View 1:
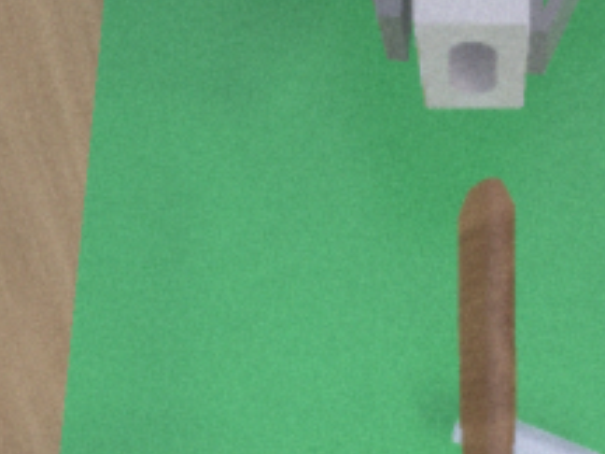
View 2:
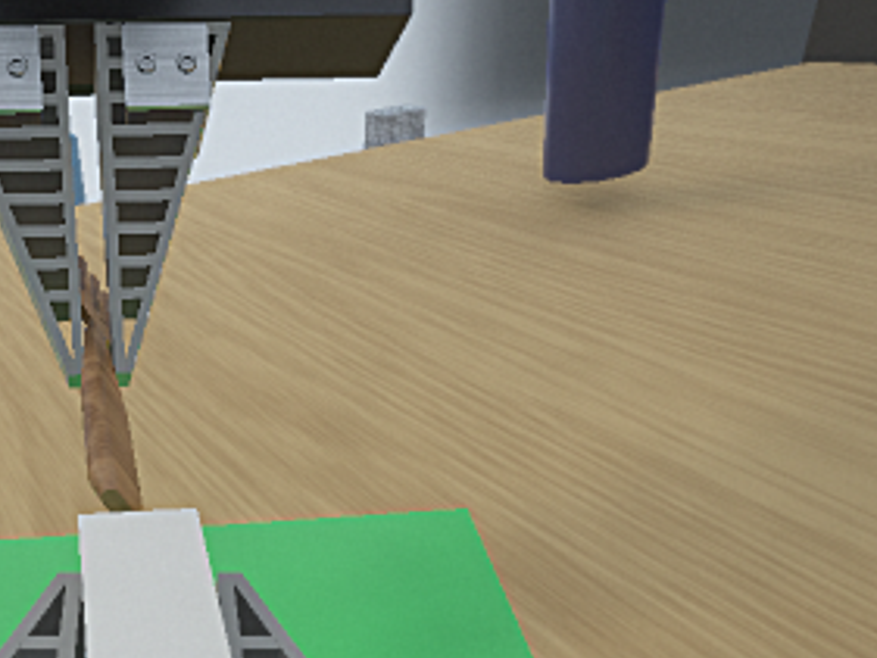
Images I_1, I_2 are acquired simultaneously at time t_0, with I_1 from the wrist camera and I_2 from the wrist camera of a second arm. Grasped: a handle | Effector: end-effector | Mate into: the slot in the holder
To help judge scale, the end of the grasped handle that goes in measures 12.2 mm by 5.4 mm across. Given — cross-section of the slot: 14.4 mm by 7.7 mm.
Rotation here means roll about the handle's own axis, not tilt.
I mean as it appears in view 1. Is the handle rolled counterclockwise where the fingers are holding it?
no

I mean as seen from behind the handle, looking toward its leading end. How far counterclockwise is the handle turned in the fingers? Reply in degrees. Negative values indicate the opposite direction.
-32

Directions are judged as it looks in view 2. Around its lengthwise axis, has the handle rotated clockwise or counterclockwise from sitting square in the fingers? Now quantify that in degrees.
32° counterclockwise

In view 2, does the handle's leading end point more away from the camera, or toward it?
toward
